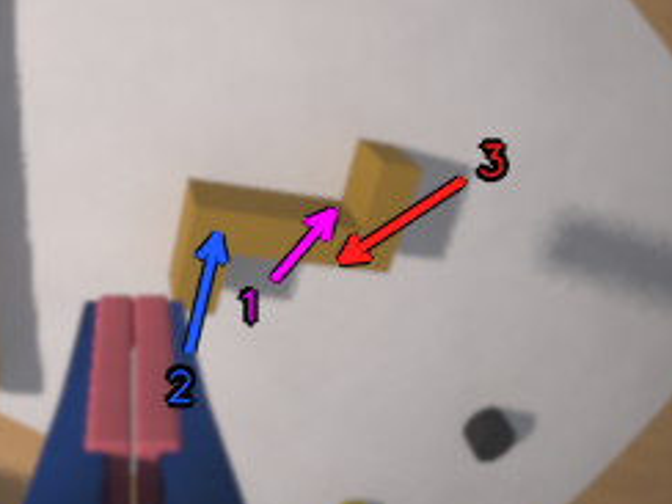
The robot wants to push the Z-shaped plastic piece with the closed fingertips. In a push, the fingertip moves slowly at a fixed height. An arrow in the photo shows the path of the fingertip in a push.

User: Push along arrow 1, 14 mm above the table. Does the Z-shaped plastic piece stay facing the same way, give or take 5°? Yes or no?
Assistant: No
